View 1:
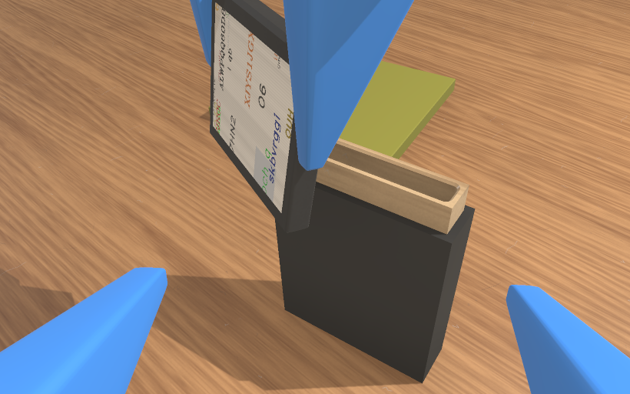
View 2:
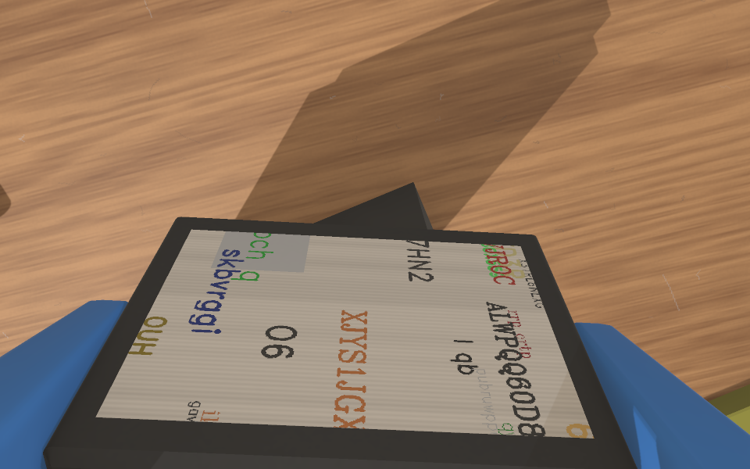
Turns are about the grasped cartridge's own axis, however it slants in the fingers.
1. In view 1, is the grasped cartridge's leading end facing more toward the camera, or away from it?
away
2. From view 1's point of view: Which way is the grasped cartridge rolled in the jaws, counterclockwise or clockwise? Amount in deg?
0 degrees
